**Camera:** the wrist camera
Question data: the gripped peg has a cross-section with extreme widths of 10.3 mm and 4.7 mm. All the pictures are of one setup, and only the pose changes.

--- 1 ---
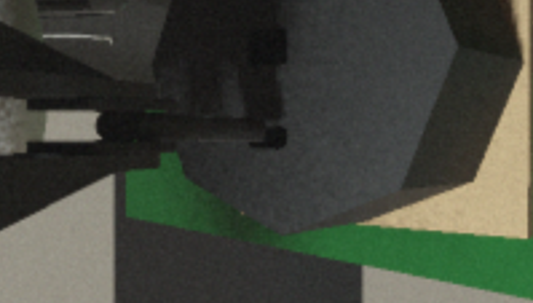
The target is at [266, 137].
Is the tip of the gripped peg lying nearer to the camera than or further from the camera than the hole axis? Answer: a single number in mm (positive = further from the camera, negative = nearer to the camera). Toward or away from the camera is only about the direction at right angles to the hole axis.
-0.5
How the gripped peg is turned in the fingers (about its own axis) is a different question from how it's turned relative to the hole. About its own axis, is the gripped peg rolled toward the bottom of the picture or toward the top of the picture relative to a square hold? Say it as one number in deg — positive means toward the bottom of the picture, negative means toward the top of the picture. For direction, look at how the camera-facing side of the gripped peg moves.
0
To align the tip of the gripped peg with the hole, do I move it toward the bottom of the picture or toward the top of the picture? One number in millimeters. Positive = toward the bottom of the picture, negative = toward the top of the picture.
1.3
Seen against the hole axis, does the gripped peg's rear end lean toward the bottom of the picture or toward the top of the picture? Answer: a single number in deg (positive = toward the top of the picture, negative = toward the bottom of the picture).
1
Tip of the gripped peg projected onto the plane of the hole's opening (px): [268, 130]

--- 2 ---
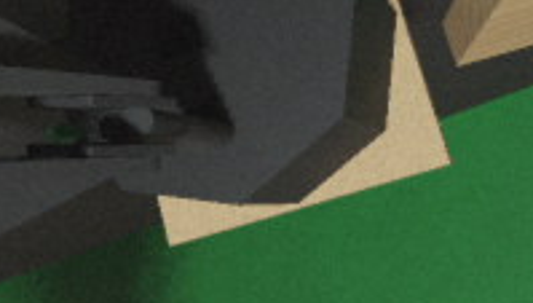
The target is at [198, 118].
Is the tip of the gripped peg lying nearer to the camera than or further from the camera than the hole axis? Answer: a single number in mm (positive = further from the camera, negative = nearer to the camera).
-4.8
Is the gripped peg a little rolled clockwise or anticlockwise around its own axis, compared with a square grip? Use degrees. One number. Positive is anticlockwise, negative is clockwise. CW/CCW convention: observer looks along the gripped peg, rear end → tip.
11
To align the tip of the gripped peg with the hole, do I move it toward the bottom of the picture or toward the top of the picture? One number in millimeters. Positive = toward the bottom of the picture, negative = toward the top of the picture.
-3.4
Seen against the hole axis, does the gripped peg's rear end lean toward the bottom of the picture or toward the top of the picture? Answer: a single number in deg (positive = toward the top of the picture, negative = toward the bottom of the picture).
0
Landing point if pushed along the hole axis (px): [216, 137]

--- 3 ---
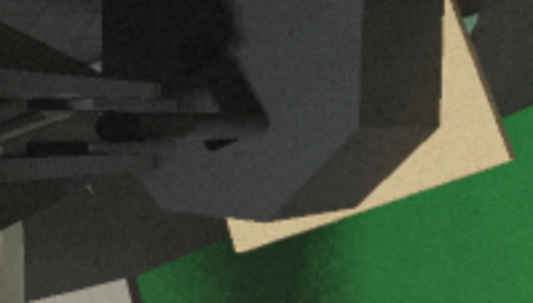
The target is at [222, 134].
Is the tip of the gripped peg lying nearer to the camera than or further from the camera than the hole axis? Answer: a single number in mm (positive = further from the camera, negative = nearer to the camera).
-6.9
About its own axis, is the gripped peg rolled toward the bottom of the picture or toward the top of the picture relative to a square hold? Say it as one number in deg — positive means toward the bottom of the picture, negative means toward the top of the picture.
-3
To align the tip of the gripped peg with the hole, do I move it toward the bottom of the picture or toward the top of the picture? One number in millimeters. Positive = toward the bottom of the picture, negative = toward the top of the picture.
1.7
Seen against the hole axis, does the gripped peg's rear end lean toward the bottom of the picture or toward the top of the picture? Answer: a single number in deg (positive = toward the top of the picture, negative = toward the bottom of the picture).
0
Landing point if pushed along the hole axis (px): [249, 126]

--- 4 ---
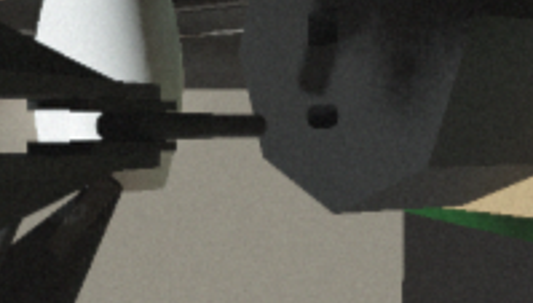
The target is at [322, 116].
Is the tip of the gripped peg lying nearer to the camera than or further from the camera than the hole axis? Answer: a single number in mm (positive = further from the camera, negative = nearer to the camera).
1.4
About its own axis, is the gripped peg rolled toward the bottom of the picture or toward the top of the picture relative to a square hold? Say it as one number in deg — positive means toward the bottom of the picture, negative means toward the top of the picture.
0
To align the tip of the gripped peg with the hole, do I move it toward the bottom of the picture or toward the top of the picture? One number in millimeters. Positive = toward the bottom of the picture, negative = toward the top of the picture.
-2.1
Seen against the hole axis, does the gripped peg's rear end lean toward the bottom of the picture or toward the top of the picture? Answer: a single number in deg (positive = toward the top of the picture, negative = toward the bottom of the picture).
0
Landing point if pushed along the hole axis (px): [317, 126]

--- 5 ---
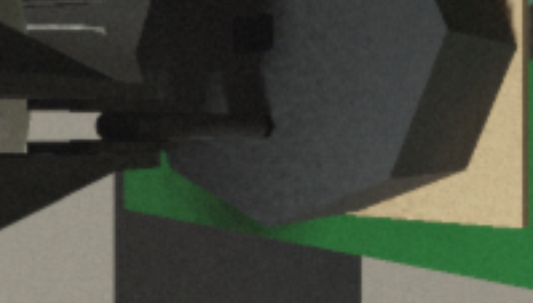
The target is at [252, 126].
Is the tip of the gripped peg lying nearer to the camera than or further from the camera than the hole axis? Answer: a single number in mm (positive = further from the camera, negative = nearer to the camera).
0.0
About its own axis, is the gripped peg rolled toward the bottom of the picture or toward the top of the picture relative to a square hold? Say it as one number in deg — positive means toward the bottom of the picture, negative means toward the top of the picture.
0
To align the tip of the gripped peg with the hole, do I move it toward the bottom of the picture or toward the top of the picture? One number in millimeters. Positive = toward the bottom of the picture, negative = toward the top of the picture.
0.0
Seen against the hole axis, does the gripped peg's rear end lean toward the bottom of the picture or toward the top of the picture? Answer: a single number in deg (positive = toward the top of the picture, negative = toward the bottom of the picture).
0
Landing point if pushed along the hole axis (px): [252, 126]

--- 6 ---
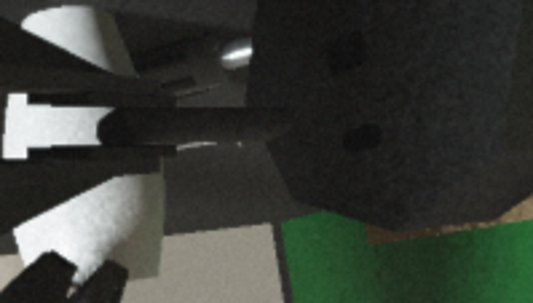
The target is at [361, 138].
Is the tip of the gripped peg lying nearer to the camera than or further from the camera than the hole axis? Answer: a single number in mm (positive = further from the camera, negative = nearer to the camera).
2.8
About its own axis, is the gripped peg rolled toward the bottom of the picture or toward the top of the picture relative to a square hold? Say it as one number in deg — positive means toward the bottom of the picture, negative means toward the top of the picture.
-18
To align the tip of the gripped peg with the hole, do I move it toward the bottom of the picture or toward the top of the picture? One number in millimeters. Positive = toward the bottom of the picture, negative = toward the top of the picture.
2.5
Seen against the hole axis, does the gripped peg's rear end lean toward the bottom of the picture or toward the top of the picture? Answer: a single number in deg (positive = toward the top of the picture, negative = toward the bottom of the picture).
-1
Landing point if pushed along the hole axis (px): [351, 126]
